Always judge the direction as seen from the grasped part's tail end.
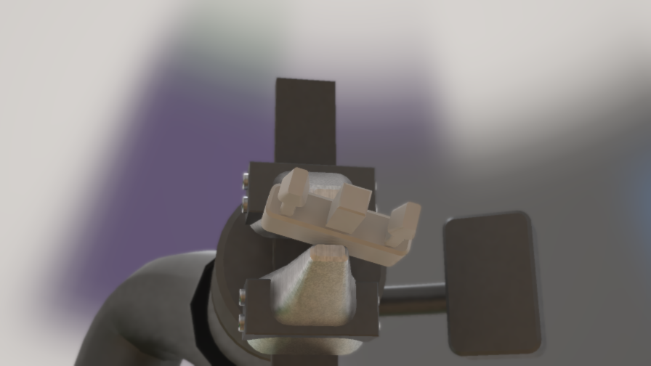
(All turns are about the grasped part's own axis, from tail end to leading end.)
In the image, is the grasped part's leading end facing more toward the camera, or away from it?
Toward

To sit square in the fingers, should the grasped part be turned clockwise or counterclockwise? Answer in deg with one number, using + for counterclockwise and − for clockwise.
-15

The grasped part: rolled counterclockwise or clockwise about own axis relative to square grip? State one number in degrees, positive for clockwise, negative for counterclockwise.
-15
